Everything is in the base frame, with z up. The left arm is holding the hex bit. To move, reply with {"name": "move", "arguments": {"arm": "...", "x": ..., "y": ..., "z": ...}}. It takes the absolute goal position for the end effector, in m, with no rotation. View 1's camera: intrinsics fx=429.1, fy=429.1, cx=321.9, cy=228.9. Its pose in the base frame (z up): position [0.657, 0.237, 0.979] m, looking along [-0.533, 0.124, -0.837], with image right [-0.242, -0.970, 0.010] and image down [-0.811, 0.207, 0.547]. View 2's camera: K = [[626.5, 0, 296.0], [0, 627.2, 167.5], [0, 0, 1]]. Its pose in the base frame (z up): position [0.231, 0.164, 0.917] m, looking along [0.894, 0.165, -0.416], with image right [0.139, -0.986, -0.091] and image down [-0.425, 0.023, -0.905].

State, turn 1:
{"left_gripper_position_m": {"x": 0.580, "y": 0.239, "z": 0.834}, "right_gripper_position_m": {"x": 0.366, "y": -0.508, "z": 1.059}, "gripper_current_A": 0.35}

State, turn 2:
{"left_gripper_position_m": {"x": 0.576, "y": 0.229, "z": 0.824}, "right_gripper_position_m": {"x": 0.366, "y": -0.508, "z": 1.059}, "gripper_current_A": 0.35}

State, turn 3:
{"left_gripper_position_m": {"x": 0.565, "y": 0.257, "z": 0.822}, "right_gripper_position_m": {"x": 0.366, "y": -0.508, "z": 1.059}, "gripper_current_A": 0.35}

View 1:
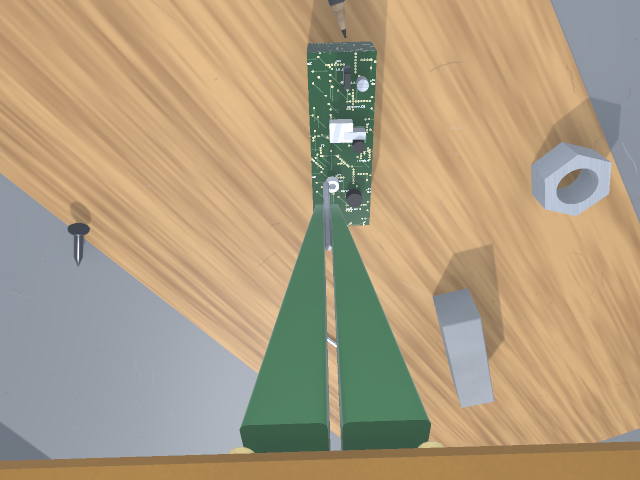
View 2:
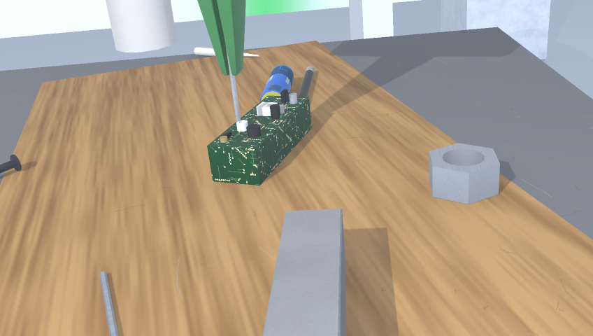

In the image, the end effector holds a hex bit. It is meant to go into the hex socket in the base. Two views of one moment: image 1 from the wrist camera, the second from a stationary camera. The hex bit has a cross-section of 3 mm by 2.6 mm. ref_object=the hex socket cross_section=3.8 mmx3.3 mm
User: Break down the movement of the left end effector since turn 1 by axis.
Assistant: {"x": -0.015, "y": 0.018, "z": -0.012}

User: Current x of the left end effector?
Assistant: 0.565 m

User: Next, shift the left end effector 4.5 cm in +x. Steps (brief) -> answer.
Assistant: Now at {"x": 0.565, "y": 0.257, "z": 0.822}
Move by {"x": 0.045, "y": 0.000, "z": 0.000}
x: 0.565 + 0.045 = 0.610
y: 0.257 + 0.000 = 0.257
z: 0.822 + 0.000 = 0.822
Answer: {"name": "move", "arguments": {"arm": "left", "x": 0.610, "y": 0.257, "z": 0.822}}
